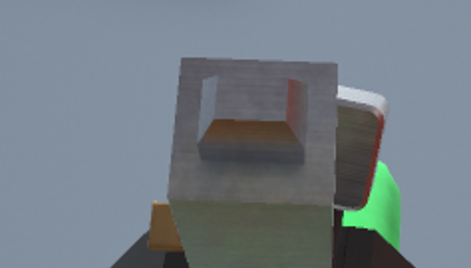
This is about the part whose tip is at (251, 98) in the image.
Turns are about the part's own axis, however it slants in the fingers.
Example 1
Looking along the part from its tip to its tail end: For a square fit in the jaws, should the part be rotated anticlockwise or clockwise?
Clockwise
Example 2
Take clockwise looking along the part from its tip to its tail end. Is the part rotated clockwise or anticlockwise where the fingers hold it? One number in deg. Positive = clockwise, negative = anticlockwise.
-5.5
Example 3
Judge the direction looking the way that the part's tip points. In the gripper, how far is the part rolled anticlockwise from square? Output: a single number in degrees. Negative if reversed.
-5.5
